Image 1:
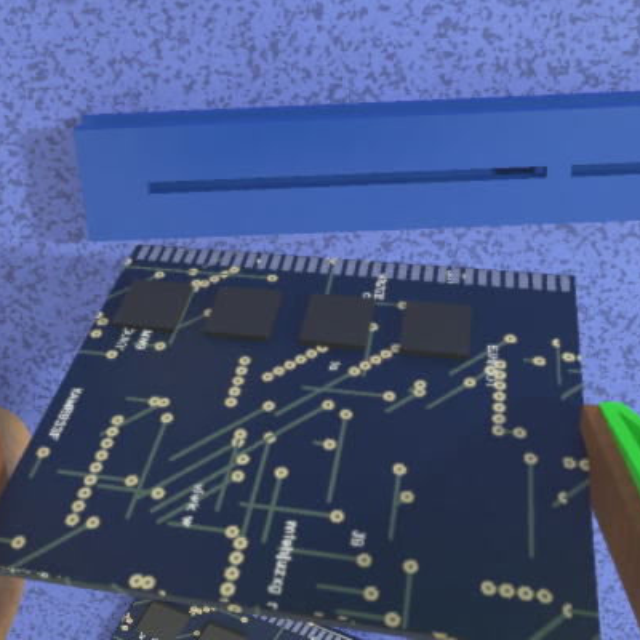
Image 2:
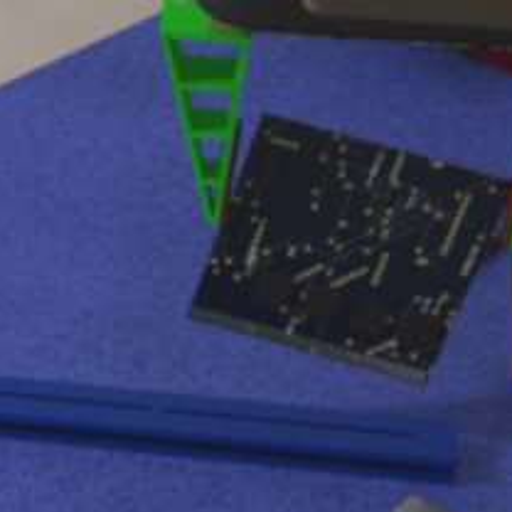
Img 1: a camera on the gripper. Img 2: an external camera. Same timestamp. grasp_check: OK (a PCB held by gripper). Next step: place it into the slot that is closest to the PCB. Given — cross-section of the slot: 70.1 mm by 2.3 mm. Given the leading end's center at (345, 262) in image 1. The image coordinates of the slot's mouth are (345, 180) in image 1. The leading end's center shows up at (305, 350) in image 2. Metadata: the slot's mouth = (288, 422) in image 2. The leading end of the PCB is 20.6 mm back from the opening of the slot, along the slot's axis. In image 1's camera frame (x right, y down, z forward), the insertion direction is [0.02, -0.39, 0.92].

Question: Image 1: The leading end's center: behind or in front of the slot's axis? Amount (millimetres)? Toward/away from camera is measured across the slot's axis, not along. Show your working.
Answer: Image 1: leading end at (345, 262), slot at (345, 180)
Image 2: leading end at (305, 350), slot at (288, 422)
Let g be the gap along the axis, d the offset away from image 1's camera, and s the offset to the right in image 1
s ≈ -1.4 mm
In image 1 it looks 12.8 mm out along the axis: 0.39 g + 0.92 d + 0.01 s = 12.8
In image 2 it looks 20.5 mm out along the axis: 0.86 g + 0.5 d - 0.08 s = 20.5
Solving: g = 20.7 mm, d = 5.1 mm
Final answer: behind, 5.1 mm
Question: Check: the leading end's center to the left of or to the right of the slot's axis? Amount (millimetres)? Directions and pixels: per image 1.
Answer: left, 1.4 mm
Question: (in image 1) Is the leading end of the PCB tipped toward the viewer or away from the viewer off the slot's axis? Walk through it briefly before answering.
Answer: Leading end at (345, 262)
50 mm back along its center line: (279, 535)
If it were straight, that would be at (363, 478)
The difference has a component of 62.8 px away from the viewer
At about 7.04 px/mm, that's 62.8 / 7.04 = 8.9 mm
Its tail end leans asin(8.9 / 50) = 10° that way, so its leading end points toward the viewer
Final answer: toward
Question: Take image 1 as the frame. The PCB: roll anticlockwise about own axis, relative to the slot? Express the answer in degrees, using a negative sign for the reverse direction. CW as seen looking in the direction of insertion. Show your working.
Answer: Across its leading end, its midline runs from (145, 247) to (564, 278)
Matched to the slot, that would run from (145, 247) to (564, 278)
So it's rolled about 0°
Final answer: 0
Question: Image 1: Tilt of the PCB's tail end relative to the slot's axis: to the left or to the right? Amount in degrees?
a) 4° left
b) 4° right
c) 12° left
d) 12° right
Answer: c
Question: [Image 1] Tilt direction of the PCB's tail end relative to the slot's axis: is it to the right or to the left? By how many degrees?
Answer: left, 12°
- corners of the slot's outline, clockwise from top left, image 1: (150, 182), (542, 166), (542, 178), (152, 193)
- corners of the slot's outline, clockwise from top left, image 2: (167, 408), (411, 433), (412, 437), (166, 412)
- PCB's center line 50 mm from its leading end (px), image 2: (374, 180)
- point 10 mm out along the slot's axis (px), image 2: (294, 392)
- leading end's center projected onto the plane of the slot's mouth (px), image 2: (292, 413)
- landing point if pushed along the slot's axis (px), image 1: (340, 207)
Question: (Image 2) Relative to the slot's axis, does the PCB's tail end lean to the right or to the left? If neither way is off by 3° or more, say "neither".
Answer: right
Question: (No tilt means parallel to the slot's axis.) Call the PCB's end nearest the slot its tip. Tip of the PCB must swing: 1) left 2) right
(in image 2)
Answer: 2
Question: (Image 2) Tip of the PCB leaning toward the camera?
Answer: Yes
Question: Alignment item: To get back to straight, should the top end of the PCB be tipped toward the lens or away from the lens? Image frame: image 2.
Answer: The top end should be tipped 12° toward the lens.
